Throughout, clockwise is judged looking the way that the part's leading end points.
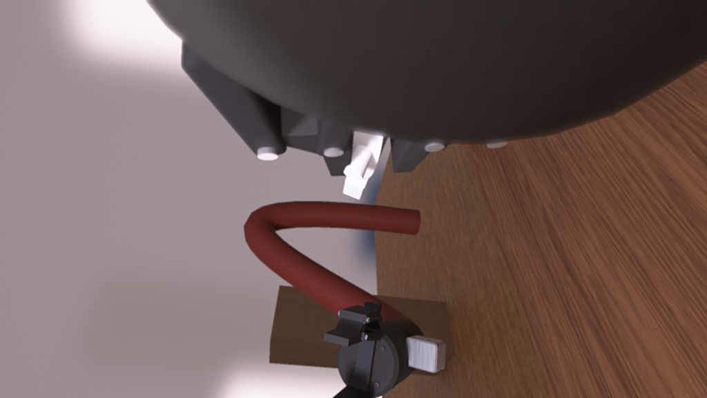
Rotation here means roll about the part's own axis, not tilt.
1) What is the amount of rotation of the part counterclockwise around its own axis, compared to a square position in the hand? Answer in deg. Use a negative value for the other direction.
-26.0

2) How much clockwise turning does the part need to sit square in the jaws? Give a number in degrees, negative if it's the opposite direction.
-26.0
